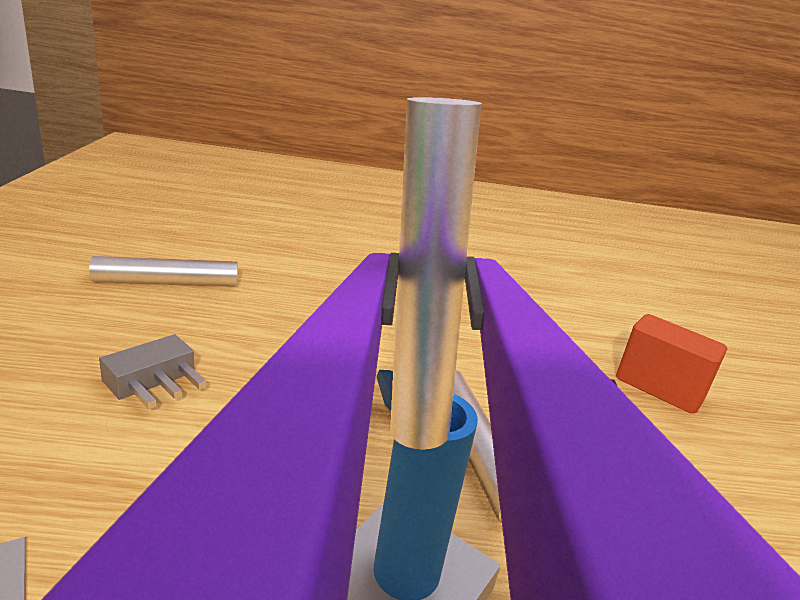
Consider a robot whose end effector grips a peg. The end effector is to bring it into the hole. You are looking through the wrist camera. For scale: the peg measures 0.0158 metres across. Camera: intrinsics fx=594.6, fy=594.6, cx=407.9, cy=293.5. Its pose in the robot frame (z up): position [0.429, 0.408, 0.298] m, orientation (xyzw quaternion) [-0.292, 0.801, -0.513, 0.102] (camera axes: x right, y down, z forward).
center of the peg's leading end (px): [419, 430]
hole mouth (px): [438, 413]
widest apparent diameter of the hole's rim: 58 px
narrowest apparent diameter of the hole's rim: 36 px
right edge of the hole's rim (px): [466, 419]
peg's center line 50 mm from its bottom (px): [433, 251]
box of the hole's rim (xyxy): [410, 395, 466, 432]
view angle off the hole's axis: 52.4°
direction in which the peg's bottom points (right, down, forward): [-0.05, 0.92, 0.38]
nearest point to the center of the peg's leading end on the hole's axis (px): [439, 410]
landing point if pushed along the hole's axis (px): [419, 433]
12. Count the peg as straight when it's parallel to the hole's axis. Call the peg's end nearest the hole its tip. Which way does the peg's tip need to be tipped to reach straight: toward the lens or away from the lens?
Away from the lens, by 4.1°.
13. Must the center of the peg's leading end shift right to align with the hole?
yes
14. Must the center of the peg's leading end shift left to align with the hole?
no
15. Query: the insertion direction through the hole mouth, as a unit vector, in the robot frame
[0.00, 0.00, -1.00]
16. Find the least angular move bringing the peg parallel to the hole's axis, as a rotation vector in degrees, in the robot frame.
[-1, -7, 0]
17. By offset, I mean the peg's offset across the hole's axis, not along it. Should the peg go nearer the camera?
No
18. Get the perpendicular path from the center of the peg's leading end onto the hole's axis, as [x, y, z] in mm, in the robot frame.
[1.0, -11.1, 0.0]
